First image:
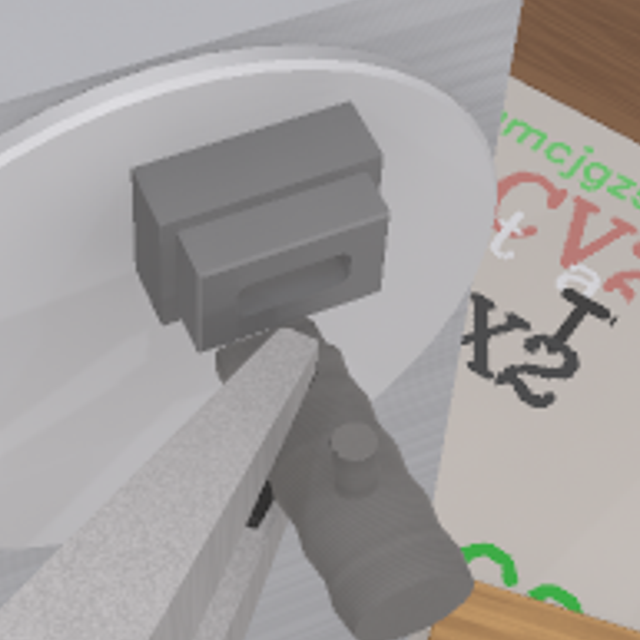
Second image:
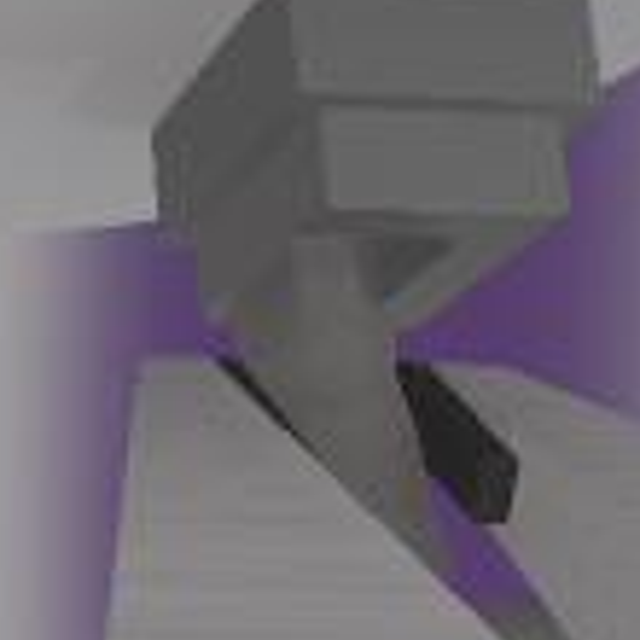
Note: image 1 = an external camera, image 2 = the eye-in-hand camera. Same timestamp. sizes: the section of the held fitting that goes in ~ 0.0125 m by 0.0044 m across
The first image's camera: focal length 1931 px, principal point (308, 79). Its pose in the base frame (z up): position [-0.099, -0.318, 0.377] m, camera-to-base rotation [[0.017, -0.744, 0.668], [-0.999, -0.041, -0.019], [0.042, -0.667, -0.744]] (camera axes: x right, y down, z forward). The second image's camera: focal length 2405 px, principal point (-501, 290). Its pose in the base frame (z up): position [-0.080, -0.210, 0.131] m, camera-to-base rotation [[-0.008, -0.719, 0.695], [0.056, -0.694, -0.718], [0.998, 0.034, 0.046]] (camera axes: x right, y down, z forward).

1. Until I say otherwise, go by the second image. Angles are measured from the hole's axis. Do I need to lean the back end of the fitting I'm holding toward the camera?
Yes.
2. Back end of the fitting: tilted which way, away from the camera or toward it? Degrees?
Away from the camera, 3.3°
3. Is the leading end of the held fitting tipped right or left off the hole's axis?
Left
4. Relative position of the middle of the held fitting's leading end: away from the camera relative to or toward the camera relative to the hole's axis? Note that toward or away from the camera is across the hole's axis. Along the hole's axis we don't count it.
Toward
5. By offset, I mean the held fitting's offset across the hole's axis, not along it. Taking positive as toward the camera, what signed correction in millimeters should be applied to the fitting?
-7 mm
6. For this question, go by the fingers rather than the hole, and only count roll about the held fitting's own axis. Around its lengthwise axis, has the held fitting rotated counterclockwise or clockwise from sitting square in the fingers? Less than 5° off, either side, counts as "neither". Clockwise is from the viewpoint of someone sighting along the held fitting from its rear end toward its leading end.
neither
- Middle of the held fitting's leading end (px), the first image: (263, 343)
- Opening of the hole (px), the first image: (294, 285)
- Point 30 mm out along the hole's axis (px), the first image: (407, 500)
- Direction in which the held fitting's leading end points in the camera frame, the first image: [-0.41, -0.59, 0.70]
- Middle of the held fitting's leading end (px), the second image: (285, 266)
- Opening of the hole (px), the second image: (375, 273)
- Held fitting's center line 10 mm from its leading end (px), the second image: (320, 414)
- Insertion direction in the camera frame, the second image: [0.02, -0.94, 0.33]
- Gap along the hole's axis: 1 mm
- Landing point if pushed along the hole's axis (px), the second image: (283, 247)
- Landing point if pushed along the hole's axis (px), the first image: (259, 335)
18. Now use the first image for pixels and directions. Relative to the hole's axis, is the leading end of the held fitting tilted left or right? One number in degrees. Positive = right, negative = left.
-2.4
